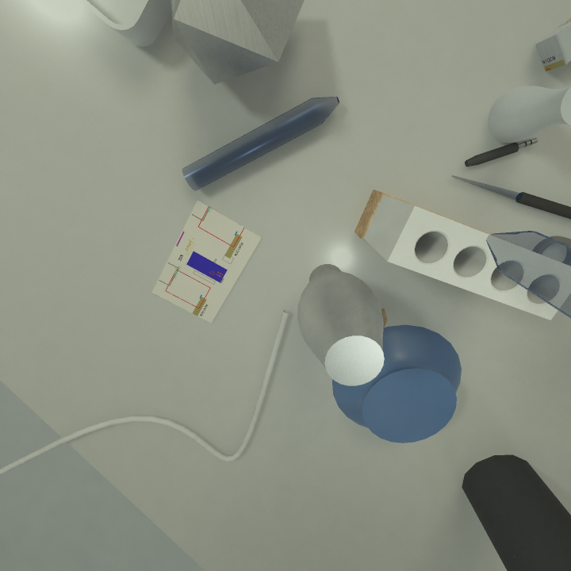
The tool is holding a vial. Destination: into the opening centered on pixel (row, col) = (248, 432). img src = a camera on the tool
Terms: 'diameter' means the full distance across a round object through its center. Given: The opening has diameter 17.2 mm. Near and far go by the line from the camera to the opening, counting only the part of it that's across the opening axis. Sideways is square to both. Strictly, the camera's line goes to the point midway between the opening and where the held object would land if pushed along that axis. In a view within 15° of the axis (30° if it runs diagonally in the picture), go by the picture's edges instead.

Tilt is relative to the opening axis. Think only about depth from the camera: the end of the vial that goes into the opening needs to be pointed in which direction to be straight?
Away from the camera

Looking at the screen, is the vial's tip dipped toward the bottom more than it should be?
No

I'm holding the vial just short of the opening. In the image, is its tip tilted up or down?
Up

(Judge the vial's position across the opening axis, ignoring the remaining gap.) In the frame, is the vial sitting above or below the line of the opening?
Above

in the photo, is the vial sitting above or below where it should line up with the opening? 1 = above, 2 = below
1
